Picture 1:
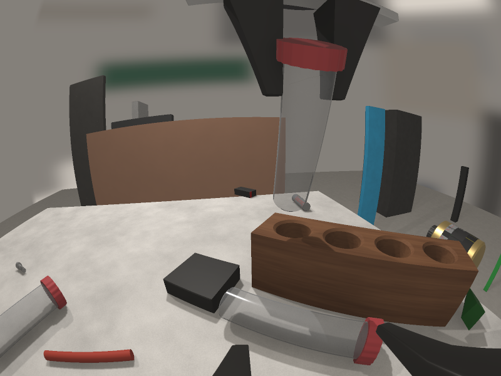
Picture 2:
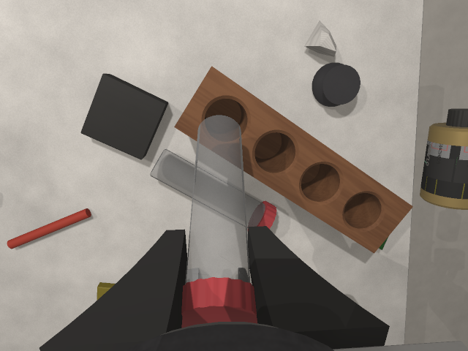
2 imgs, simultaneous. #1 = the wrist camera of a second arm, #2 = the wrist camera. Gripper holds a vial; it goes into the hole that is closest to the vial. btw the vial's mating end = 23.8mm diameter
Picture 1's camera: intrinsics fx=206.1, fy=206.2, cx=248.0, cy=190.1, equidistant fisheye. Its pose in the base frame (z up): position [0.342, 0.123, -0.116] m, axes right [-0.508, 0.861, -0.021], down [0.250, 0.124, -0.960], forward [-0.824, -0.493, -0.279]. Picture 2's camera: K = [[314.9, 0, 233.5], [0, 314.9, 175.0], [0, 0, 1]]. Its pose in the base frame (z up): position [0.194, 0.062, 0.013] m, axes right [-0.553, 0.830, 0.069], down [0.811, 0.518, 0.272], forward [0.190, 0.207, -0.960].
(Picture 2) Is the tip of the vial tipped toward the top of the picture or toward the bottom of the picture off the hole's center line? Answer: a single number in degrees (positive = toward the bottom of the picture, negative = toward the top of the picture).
-32

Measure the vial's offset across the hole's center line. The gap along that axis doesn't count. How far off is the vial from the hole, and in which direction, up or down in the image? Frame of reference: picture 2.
3.2 mm down

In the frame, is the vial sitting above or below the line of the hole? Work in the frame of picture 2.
Below

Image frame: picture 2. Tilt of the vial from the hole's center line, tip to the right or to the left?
Right

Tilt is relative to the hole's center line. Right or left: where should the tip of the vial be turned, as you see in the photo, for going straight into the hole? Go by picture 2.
left

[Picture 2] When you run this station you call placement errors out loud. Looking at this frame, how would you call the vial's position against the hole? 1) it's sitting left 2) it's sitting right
1

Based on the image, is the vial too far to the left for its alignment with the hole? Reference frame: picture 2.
Yes
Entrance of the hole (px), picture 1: x=293, y=228
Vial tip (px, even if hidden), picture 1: x=289, y=198
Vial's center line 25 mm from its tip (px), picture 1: x=294, y=172
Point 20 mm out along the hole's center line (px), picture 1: x=295, y=203
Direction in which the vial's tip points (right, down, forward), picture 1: [0.02, 0.67, 0.74]
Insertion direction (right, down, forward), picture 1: [0.02, 0.96, 0.28]
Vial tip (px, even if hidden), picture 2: x=219, y=131
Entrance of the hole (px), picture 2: x=226, y=120
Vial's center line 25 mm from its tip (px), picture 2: x=219, y=163
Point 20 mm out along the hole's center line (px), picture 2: x=227, y=124
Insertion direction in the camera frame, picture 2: [-0.07, -0.27, 0.96]
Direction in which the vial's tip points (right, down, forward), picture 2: [-0.02, -0.74, 0.67]
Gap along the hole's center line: 24.5 mm
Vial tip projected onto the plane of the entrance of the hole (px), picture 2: x=218, y=126
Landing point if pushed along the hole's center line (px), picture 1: x=288, y=230
